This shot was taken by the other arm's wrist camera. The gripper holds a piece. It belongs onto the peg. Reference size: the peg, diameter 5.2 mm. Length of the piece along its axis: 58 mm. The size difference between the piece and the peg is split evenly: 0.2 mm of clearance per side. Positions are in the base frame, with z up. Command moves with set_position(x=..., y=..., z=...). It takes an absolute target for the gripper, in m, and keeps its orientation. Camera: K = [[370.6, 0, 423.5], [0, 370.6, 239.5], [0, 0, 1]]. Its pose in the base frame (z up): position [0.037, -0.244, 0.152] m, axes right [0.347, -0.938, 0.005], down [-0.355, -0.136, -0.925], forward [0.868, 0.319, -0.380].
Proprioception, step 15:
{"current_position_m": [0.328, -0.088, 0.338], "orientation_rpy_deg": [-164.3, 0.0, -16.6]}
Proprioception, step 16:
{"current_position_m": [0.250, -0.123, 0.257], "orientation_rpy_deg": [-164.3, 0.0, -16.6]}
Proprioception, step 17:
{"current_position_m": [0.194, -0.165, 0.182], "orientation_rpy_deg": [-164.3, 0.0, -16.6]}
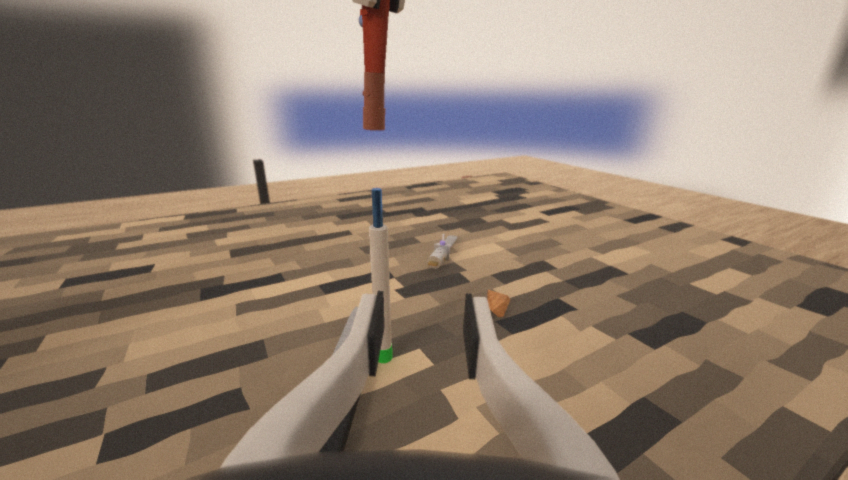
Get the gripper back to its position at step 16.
set_position(x=0.250, y=-0.123, z=0.257)
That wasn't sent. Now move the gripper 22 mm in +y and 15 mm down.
set_position(x=0.194, y=-0.143, z=0.167)
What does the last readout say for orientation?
[-164.3, 0.0, -16.6]
